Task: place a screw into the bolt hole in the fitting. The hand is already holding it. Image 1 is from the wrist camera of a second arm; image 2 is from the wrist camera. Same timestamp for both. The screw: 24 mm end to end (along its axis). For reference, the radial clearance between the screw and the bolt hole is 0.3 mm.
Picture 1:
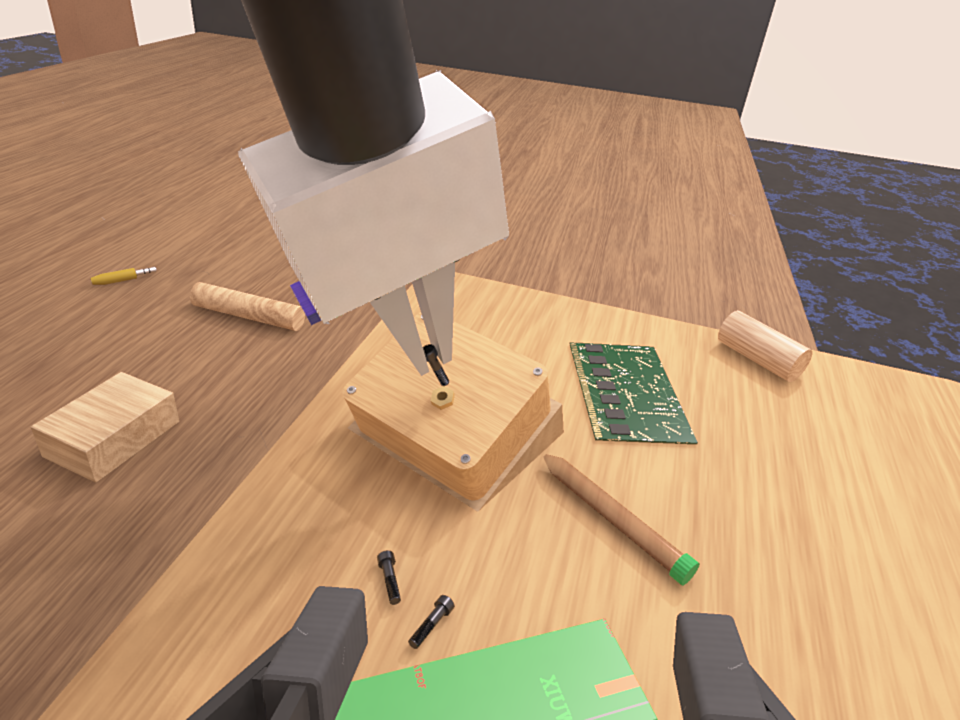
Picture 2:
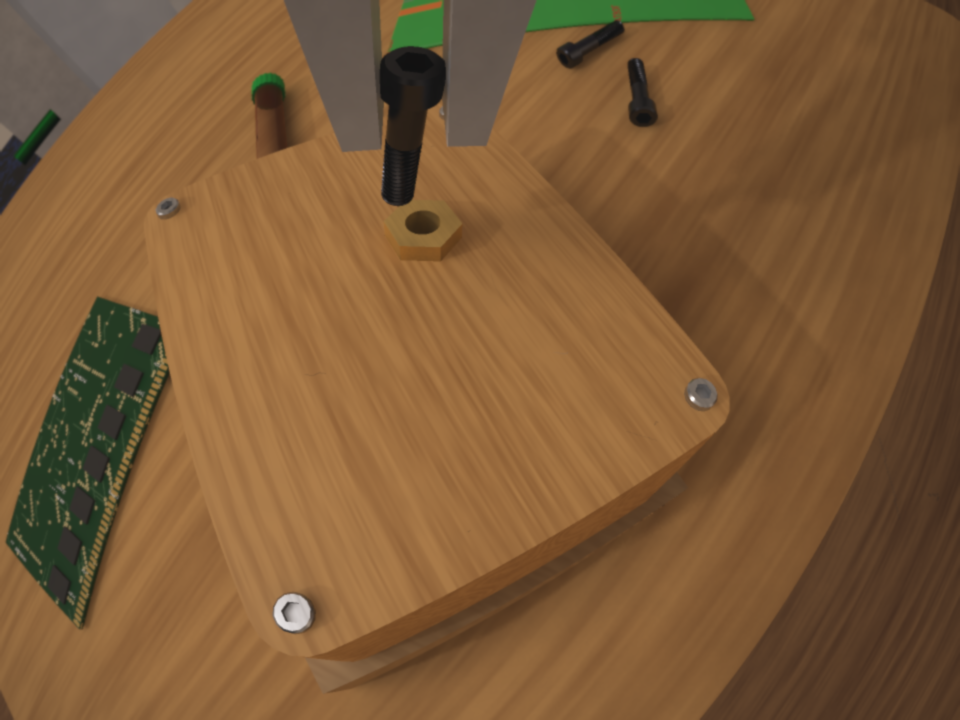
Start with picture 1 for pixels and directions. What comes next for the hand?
Swing the screw's rear end 9° to the right and 8° nearer to the camera, pivoting on its tip. Move the screw 3.2 mm to the left and 1.9 mm nearer to the camera. Then slide it straight in.
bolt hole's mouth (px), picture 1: (442, 395)
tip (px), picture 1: (445, 382)
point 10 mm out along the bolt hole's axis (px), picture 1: (438, 383)
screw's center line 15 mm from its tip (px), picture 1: (434, 362)
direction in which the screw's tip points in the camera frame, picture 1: [0.32, 0.67, 0.67]
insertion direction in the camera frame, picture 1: [0.13, 0.63, 0.77]
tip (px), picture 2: (397, 194)
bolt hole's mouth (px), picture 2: (422, 222)
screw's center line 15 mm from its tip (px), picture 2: (406, 119)
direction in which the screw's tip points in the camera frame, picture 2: [-0.20, 0.39, 0.90]
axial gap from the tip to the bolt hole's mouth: 6.9 mm
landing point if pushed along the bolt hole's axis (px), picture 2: (399, 227)
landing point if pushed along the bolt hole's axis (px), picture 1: (447, 391)
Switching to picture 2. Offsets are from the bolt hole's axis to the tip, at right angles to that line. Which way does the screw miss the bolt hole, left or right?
left
